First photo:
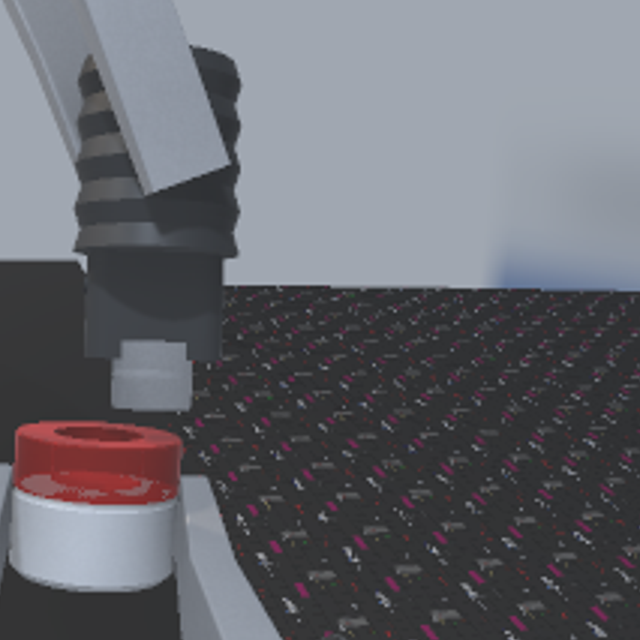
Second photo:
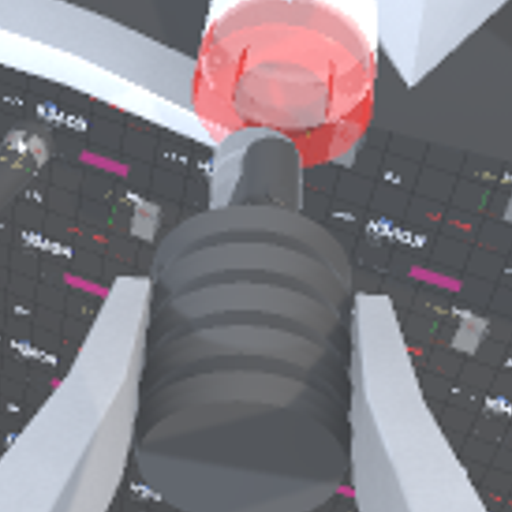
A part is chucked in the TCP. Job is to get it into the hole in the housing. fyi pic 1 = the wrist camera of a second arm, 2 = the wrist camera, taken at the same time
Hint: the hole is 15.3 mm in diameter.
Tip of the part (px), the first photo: (151, 408)
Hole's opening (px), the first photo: (99, 433)
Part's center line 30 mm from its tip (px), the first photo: (156, 229)
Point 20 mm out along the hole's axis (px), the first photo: (106, 315)
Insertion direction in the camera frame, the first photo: [-0.06, 1.00, 0.07]
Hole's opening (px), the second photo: (281, 100)
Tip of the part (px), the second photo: (257, 158)
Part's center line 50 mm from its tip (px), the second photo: (244, 411)
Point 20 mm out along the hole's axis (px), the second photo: (268, 187)
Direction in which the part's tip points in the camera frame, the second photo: [0.06, -0.61, 0.79]
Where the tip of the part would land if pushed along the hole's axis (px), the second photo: (260, 138)
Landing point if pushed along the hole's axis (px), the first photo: (149, 437)
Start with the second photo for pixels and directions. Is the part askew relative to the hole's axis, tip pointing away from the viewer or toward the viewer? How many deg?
Away, 1 deg
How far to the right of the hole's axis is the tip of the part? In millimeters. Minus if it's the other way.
-2
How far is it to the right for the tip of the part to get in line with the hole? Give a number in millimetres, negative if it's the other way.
2
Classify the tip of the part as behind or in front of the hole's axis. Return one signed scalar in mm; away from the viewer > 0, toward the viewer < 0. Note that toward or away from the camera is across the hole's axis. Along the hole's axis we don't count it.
8
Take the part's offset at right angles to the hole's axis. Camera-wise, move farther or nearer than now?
Nearer
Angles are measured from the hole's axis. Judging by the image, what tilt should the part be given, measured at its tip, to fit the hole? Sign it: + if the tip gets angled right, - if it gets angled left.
4°
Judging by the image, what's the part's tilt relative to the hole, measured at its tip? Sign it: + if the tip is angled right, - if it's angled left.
-4°
